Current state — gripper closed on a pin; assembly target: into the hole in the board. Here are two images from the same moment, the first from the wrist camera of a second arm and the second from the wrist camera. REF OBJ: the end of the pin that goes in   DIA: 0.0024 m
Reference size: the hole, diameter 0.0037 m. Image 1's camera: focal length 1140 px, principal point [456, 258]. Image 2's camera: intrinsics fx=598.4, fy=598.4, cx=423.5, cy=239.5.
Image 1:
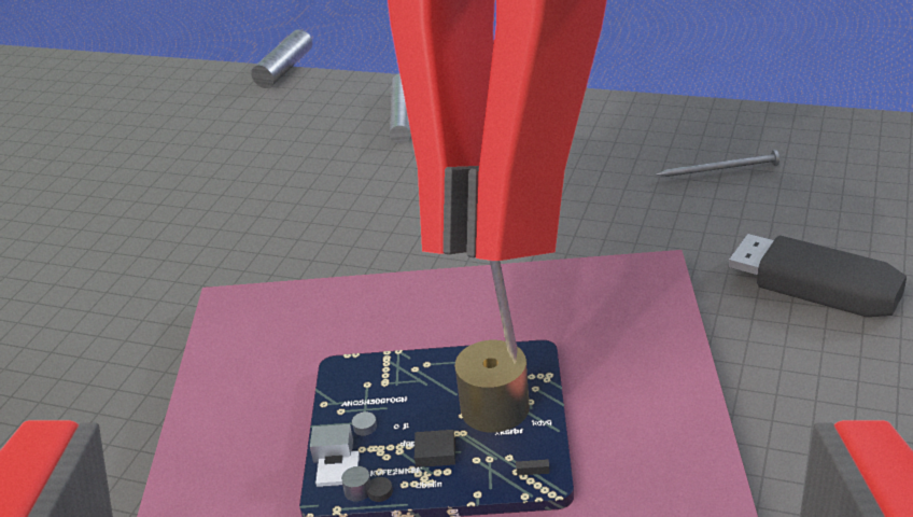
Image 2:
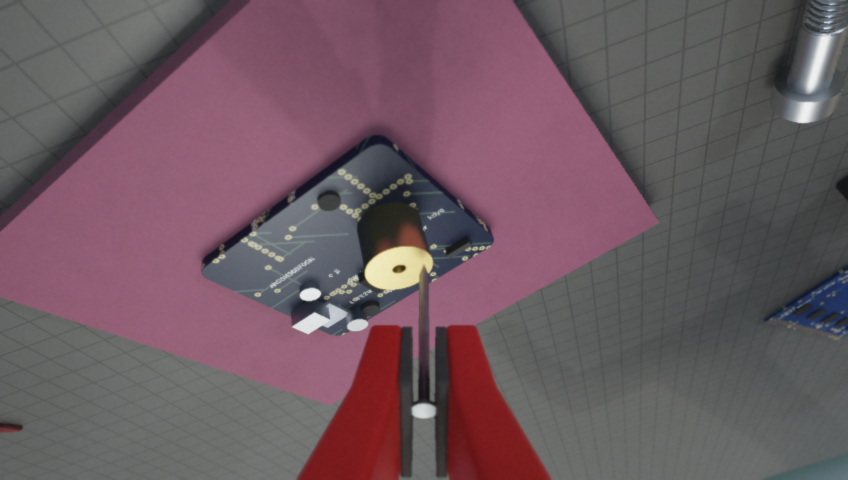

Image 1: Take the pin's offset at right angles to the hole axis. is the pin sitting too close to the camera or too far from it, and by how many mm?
too close to the camera, 2.3 mm

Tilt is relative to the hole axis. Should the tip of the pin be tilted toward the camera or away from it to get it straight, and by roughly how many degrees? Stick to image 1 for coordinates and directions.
Away from the camera, 13°

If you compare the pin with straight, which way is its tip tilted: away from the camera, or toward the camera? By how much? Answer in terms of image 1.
Toward the camera, 13 degrees

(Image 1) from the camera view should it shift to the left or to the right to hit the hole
to the left

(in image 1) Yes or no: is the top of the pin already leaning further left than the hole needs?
yes

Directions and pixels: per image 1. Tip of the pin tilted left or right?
Right
